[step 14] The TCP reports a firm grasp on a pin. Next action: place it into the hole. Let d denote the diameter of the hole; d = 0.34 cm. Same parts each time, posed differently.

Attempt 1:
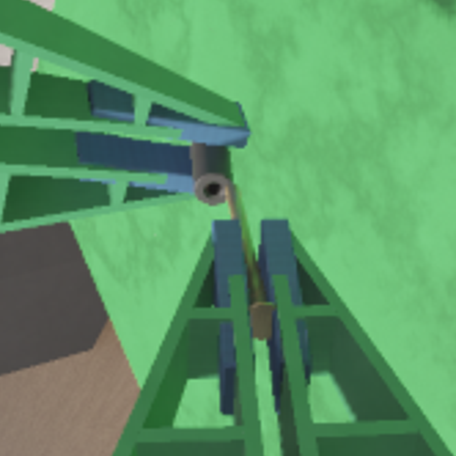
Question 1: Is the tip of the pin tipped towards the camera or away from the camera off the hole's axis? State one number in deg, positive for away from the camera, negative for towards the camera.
10.9

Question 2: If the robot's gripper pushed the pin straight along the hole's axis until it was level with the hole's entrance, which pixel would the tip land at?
(230, 180)

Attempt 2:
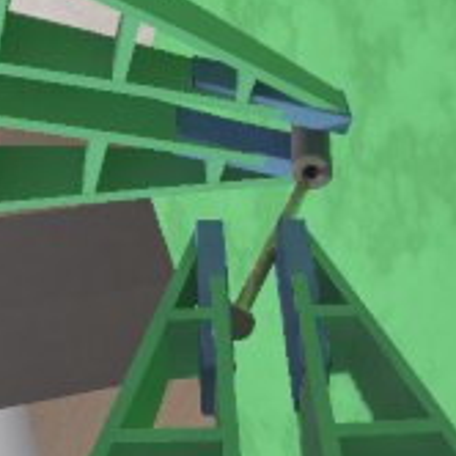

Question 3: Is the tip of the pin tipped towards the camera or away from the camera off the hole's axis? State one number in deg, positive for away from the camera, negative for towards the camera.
7.6

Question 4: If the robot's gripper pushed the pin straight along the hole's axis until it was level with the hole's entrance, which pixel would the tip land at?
(307, 176)

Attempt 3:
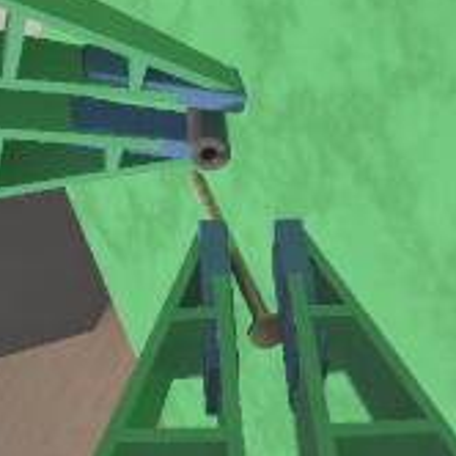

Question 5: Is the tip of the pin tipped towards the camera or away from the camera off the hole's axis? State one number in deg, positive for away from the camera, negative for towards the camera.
5.3

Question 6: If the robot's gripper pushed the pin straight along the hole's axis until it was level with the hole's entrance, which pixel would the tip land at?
(192, 163)
